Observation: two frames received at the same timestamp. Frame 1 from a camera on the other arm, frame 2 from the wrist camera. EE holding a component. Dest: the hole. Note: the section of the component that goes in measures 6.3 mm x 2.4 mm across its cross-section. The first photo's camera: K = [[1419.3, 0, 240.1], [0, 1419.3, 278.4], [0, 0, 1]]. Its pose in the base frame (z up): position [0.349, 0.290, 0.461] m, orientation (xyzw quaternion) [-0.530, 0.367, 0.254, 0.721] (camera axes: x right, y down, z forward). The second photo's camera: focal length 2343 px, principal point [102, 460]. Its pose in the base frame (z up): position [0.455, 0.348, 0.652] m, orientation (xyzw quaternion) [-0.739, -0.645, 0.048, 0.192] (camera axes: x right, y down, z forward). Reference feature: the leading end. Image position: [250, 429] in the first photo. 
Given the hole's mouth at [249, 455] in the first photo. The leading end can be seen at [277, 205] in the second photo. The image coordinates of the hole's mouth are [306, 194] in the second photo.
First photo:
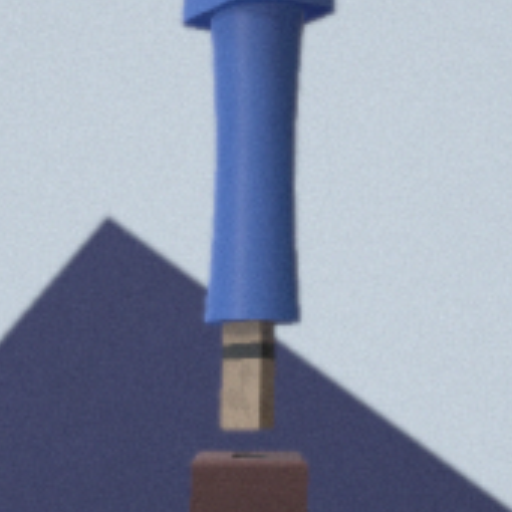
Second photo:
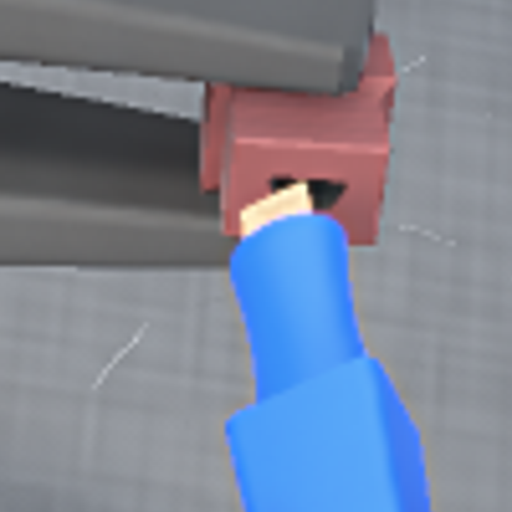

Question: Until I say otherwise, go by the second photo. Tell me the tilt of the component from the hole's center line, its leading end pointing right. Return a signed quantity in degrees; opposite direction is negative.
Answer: -2
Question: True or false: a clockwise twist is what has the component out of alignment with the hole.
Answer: False
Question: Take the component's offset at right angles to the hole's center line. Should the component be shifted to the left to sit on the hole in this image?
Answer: No
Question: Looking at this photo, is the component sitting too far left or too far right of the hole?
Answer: It's sitting too far left.
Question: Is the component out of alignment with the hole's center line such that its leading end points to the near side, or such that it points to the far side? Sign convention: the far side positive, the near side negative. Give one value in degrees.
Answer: -1
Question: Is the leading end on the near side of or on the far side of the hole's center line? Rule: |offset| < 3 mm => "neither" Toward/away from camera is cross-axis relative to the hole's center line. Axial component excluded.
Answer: neither
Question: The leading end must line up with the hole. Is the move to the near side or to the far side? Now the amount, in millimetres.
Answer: far side, 0.5 mm
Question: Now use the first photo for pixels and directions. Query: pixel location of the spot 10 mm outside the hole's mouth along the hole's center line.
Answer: [250, 342]
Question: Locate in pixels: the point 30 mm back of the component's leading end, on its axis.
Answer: [256, 88]
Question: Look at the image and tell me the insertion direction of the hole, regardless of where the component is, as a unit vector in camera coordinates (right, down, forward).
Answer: [-0.01, 1.00, -0.07]
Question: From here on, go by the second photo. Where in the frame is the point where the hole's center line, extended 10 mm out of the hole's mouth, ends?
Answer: [314, 248]
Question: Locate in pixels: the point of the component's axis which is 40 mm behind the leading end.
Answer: [328, 461]
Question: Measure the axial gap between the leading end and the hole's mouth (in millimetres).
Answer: 2.4 mm
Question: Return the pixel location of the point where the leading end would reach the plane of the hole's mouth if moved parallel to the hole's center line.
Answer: [276, 193]
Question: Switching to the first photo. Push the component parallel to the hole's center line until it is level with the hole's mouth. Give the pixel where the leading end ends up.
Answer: [250, 457]
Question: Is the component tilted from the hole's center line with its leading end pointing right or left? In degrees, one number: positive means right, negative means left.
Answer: 0
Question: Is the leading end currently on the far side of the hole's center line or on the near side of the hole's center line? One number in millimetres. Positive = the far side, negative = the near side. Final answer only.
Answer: -2.7
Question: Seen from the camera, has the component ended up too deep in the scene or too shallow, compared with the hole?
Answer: Too shallow
